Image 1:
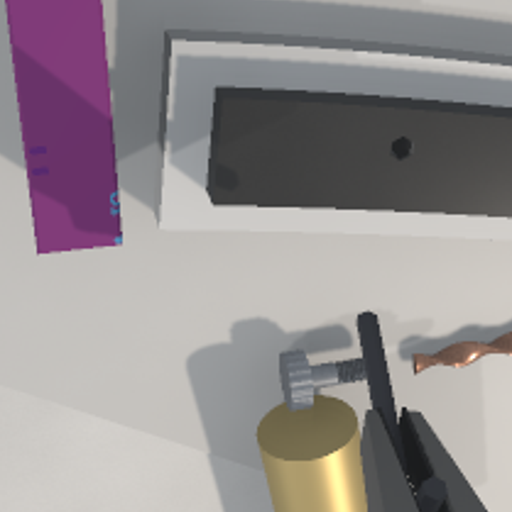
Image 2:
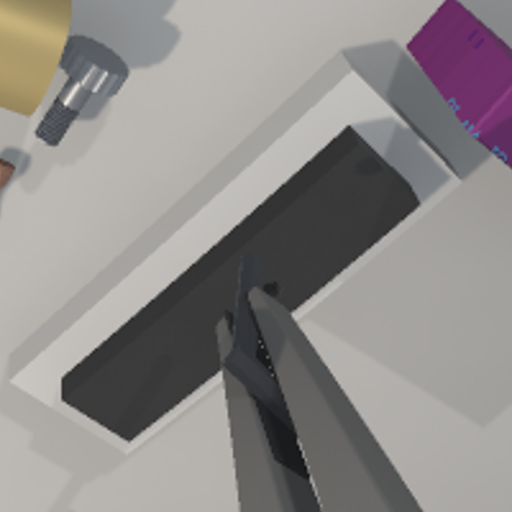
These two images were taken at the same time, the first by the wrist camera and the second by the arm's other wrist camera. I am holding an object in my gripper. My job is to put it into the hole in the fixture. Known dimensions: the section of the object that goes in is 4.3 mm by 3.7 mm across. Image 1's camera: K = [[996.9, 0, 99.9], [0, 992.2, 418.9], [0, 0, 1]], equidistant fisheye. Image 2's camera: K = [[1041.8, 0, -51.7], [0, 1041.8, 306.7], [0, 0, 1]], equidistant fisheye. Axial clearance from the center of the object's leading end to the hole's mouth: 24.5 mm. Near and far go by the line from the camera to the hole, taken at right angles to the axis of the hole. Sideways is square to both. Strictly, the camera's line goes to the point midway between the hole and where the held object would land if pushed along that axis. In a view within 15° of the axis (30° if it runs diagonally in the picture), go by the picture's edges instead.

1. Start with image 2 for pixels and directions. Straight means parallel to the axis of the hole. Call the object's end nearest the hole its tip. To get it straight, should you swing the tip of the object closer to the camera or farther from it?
closer
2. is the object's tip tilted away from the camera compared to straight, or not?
yes
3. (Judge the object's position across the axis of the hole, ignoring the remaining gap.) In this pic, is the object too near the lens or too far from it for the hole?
Too near
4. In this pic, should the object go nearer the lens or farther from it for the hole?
Farther
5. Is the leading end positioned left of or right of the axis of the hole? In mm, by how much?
Left, 2.5 mm
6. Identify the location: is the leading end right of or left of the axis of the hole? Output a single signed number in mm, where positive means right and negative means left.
-2.5
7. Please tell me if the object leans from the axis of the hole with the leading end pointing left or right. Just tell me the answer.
Right
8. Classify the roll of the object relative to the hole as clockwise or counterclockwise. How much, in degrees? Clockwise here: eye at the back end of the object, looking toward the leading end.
Can't tell exactly from this view: probably between 4° clockwise and 27° counterclockwise. I'd look again from closer, or from another side.
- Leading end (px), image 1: (366, 317)
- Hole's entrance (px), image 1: (402, 148)
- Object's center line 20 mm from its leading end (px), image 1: (382, 401)
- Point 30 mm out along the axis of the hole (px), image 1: (457, 206)
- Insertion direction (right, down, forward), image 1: [-0.08, -0.58, 0.81]
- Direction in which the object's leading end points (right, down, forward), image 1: [0.01, -0.83, 0.56]
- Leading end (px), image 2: (250, 262)
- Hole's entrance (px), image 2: (271, 290)
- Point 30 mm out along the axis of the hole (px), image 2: (298, 380)
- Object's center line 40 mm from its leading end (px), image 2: (243, 344)
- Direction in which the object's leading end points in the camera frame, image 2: [0.29, -0.36, 0.89]
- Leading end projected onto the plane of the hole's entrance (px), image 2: (230, 194)
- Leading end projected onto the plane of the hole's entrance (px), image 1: (332, 260)
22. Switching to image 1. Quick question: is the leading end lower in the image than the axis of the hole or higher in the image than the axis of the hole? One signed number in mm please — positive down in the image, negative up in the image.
25.9
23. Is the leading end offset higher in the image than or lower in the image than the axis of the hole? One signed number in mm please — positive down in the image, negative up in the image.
25.9
